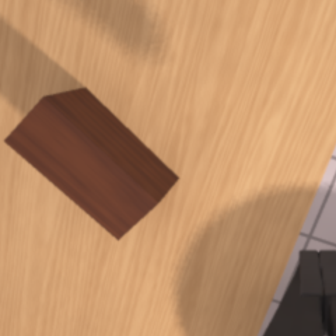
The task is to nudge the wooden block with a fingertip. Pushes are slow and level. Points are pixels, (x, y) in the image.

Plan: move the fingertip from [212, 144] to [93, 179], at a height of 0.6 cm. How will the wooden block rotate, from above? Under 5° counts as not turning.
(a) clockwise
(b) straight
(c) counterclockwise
a
